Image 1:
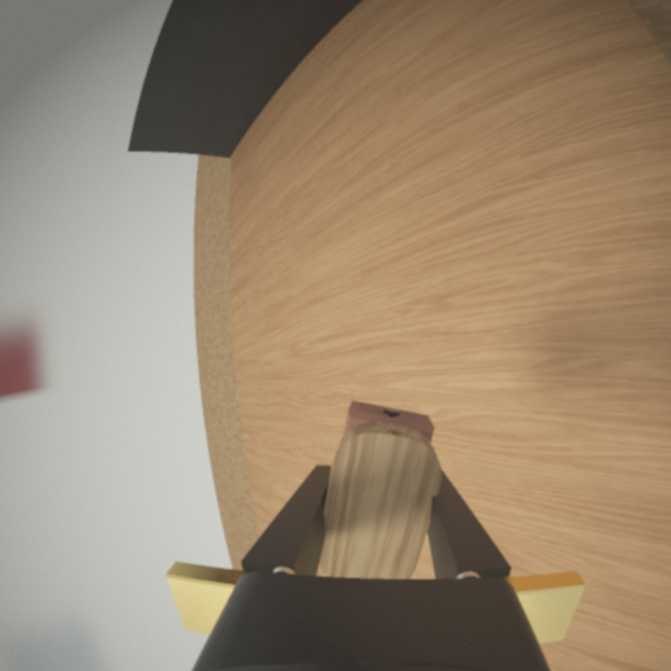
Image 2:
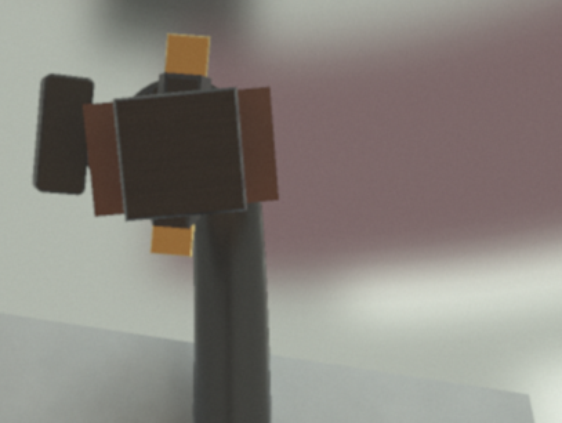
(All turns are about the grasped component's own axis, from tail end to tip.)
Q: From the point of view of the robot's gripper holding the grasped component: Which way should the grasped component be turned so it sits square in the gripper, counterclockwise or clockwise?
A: Counterclockwise

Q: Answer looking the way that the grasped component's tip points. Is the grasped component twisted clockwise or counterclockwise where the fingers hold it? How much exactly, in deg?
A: Clockwise, 10.0°

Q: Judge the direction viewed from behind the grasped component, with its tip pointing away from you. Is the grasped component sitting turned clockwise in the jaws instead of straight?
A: Yes

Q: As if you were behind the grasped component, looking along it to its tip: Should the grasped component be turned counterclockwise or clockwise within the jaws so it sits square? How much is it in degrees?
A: Counterclockwise, 10.0°
